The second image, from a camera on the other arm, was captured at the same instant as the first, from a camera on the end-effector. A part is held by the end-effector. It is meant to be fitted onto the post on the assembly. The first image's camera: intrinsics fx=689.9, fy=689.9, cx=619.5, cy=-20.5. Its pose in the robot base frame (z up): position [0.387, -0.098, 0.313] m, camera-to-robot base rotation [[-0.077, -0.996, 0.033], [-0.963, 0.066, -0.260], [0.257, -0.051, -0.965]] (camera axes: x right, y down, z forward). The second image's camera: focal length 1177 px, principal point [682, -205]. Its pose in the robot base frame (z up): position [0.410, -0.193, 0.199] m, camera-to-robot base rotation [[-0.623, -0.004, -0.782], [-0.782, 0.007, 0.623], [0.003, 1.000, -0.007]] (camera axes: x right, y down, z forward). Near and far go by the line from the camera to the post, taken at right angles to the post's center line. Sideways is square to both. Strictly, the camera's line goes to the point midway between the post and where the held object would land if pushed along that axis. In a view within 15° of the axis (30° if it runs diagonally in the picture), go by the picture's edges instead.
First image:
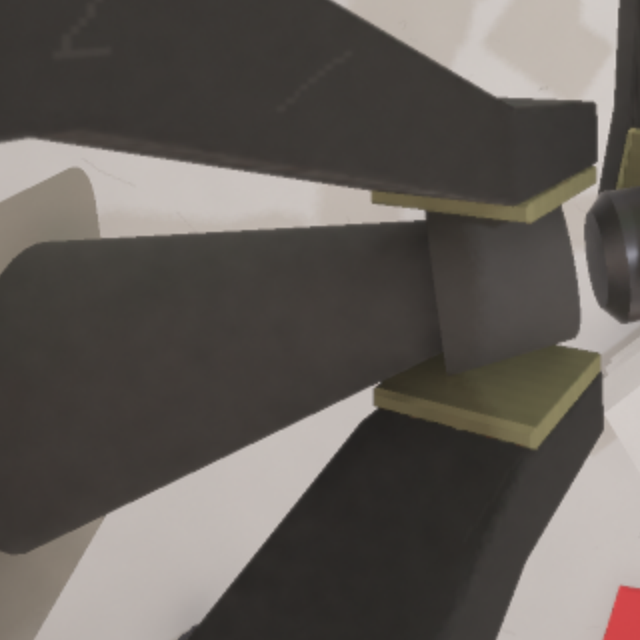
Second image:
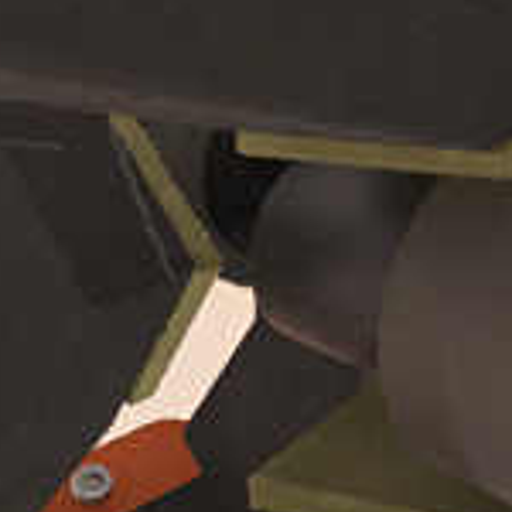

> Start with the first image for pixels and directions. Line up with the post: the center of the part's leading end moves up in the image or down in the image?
Down

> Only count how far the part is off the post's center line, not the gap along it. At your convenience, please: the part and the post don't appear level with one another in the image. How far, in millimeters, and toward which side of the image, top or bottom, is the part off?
Toward the top, 1.6 mm

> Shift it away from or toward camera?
Toward
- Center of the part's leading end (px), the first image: [559, 251]
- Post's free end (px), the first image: [595, 259]
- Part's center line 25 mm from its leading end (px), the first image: [343, 307]
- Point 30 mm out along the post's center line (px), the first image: [321, 310]
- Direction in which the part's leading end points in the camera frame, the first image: [0.94, -0.13, 0.30]
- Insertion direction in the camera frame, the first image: [0.96, -0.06, 0.28]
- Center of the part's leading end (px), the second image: [296, 159]
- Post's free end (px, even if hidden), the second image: [322, 230]
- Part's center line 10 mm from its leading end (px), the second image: [235, 141]
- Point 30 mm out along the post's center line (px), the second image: [131, 166]
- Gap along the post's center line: 3.4 mm
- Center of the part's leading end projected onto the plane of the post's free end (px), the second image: [321, 167]
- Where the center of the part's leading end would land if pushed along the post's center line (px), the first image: [585, 246]

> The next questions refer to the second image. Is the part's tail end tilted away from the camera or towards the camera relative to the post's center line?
Away

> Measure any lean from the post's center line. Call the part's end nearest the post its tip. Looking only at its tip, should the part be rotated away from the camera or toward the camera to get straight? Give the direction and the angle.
Away from the camera, 4°

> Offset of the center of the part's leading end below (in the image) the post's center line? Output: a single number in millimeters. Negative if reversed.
-4.3

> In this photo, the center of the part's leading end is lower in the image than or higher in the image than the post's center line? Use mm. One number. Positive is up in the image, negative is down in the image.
4.3
